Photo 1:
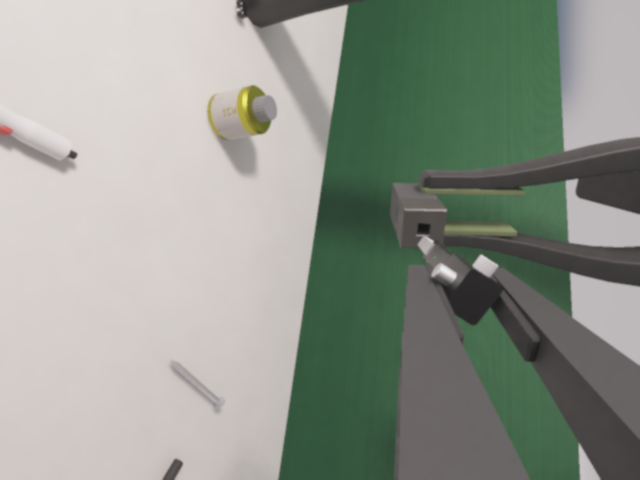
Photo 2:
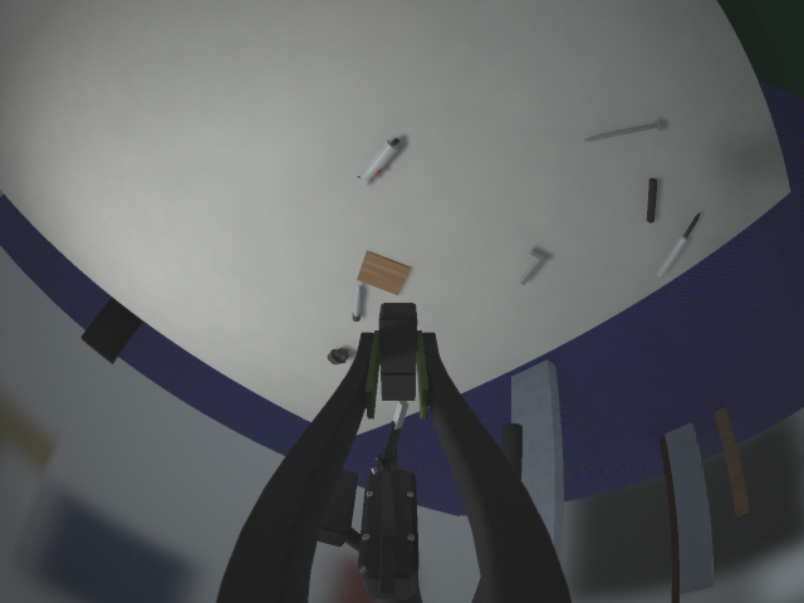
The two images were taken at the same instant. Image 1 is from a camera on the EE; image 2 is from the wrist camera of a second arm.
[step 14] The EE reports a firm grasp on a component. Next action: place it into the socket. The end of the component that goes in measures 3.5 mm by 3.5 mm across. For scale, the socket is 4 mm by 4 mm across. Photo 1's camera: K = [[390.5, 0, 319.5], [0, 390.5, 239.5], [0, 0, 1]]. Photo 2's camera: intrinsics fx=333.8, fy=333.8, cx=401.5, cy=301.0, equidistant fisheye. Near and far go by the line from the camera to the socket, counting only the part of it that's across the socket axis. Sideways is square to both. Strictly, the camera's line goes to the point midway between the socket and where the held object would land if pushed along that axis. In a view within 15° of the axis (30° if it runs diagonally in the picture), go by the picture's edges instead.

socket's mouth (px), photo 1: (423, 229)
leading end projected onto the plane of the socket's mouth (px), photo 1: (421, 235)
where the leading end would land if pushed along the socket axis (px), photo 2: (403, 390)
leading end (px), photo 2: (403, 402)
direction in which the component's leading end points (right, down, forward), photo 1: [0.11, -0.16, 0.98]
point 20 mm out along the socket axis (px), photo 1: (436, 253)
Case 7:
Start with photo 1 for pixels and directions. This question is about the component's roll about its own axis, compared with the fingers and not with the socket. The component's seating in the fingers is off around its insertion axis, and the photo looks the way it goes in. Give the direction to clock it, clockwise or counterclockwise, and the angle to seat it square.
counterclockwise, 31°
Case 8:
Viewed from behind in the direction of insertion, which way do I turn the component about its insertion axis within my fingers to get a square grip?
Anticlockwise
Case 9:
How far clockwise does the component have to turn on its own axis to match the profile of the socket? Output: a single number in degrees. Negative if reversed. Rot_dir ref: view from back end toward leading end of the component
-31
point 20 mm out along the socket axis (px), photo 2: (398, 424)
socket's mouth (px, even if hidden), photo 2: (398, 391)
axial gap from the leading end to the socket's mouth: 7 mm
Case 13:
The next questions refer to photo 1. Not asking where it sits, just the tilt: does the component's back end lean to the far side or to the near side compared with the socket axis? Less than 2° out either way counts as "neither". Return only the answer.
near side
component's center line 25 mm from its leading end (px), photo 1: (440, 260)
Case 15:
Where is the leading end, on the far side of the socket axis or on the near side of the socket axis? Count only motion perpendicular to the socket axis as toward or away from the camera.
far side
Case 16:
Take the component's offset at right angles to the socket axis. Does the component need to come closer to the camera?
Yes.
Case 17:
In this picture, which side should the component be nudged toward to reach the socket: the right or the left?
It should be nudged toward the right.
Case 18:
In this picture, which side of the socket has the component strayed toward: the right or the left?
It has strayed toward the left.
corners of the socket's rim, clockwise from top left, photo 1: (418, 223), (430, 224), (429, 235), (416, 235)
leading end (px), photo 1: (425, 243)
